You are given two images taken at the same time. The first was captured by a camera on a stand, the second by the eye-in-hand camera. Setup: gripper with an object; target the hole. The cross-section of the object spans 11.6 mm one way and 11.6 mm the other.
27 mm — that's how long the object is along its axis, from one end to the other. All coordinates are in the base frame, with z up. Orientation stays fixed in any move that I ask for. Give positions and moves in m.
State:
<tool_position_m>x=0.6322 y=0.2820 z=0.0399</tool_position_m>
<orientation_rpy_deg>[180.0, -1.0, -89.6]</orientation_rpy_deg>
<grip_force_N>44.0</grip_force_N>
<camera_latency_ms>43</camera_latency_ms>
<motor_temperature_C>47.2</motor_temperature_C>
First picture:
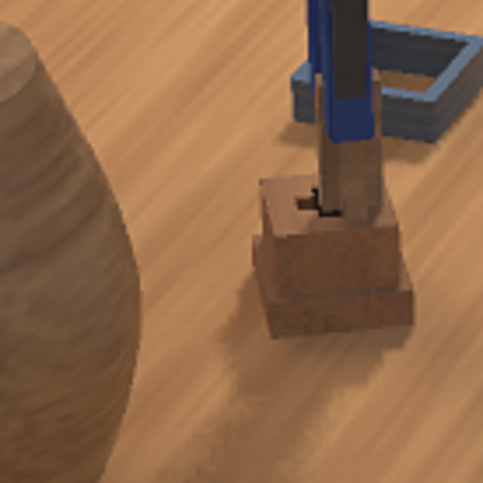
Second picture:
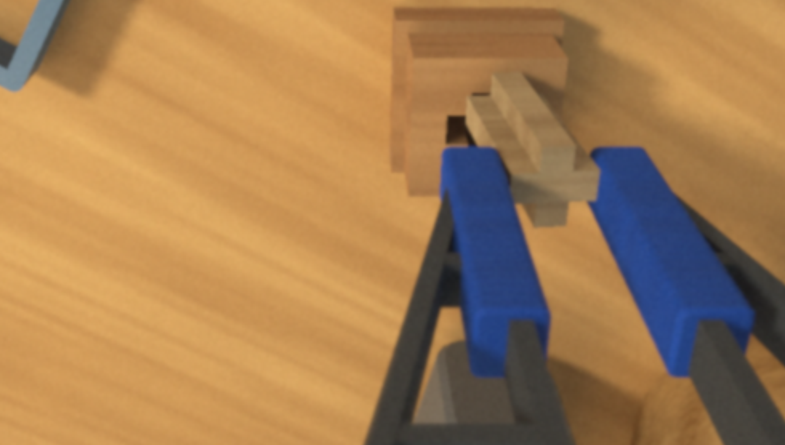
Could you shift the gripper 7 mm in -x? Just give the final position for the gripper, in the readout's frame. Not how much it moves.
x=0.6252 y=0.2820 z=0.0399
